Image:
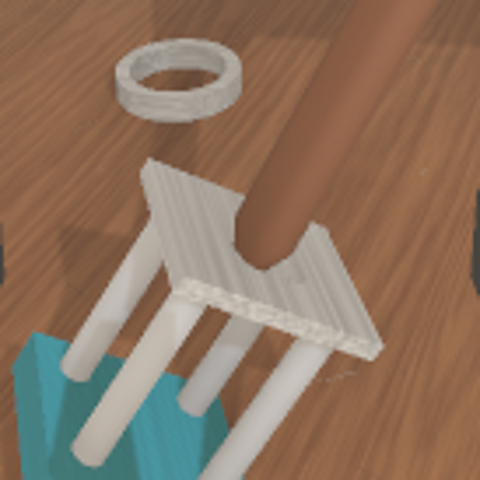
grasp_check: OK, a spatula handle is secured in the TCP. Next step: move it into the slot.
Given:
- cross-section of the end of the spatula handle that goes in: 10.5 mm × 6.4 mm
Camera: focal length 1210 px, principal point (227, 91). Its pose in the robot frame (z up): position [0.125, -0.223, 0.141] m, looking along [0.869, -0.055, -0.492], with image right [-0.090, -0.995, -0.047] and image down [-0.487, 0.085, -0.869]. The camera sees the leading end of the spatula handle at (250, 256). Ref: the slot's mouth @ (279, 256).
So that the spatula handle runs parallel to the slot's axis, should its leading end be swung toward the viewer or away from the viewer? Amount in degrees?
2° away

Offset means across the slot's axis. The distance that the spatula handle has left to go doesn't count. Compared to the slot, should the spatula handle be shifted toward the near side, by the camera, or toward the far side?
Toward the far side, 6.4 mm.

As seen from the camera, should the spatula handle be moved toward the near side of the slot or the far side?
far

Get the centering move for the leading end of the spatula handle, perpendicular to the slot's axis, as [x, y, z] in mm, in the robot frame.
[4.4, -4.6, -3.4]

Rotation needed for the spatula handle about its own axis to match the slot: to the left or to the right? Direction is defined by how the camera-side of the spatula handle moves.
Left

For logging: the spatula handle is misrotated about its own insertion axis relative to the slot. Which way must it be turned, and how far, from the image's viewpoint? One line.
clockwise 17 degrees

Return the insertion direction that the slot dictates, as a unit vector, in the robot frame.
[-0.07, 0.55, -0.83]

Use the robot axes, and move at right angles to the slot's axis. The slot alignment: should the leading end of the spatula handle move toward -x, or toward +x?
+x

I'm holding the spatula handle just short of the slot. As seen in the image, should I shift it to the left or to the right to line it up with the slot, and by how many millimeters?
To the right, 3.3 mm

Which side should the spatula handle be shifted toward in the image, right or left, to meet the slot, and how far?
Right, 3.3 mm

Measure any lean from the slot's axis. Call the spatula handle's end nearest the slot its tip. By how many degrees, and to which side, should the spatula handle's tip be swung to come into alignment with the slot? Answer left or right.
4 degrees, left

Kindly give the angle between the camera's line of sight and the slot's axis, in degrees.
66

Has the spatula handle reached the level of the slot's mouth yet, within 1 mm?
Yes

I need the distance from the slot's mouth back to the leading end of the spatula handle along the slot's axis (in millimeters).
0.4

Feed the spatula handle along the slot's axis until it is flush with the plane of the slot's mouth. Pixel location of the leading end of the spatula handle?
(249, 259)

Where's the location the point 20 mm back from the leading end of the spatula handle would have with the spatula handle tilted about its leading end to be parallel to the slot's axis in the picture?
(328, 140)
